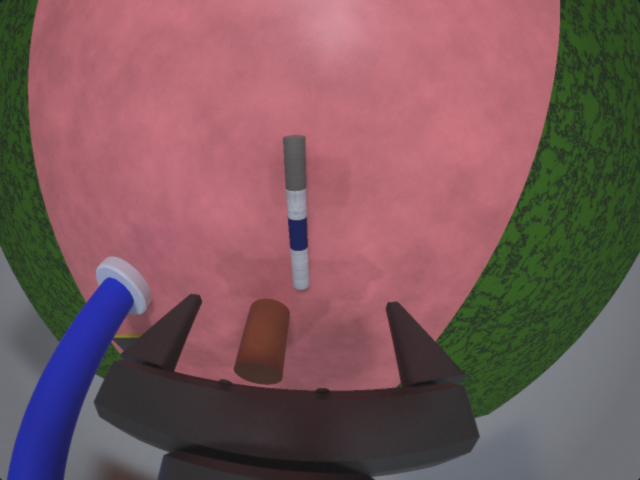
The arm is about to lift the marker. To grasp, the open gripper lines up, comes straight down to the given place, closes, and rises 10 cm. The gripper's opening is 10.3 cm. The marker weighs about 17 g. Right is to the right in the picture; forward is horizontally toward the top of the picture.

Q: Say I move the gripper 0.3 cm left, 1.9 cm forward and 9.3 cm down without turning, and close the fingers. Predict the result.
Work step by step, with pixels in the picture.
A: Open fingertips: [236, 200] and [362, 202]
Their height above the table: 0.8 cm
Way in: clear.
The fingers overlap it by 0.9 cm from their tips.
Width at the pads: 1.5 cm
Once gripped, the pads press on it head-on.
Weight: about 17 g
Center of mass: [297, 221], 1.8 cm horizontally from the middle of where it's gripped
The pads can hold that.
Answer: It's held firmly, and lifts cleanly.
